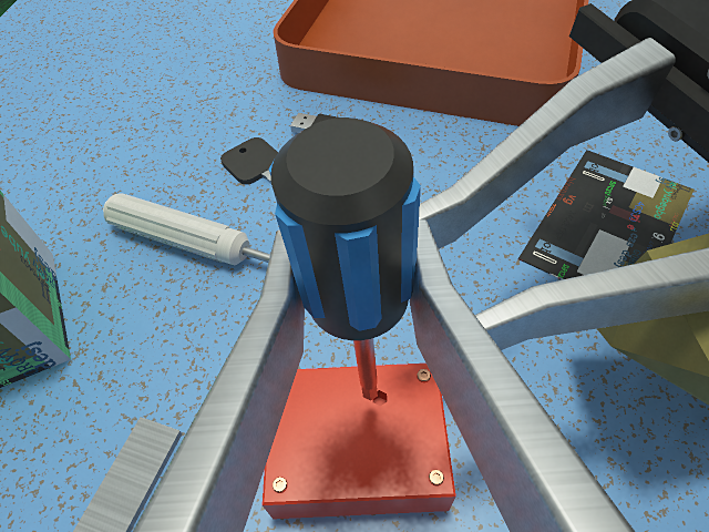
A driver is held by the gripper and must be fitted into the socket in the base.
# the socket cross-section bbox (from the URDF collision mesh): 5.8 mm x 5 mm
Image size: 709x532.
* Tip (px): (370, 393)
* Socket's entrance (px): (379, 398)
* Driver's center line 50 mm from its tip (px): (360, 320)
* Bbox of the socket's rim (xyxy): [372, 390, 387, 405]
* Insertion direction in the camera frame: [0.04, 0.59, 0.81]
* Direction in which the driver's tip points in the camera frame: [0.07, 0.55, 0.83]
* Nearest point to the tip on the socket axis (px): (379, 381)
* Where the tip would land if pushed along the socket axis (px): (370, 409)

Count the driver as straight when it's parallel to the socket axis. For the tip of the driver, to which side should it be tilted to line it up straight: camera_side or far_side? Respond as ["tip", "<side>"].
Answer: ["tip", "camera_side"]

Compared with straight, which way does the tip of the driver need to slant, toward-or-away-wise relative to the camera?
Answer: Toward the camera

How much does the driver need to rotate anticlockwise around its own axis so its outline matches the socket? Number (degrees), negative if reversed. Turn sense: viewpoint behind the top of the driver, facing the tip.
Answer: -1

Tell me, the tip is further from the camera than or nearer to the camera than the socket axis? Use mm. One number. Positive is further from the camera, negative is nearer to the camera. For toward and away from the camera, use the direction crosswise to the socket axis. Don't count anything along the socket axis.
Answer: -3.9

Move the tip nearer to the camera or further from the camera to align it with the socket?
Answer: Further

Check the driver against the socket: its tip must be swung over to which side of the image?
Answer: Left

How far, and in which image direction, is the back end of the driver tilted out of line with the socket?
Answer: 2° to the left
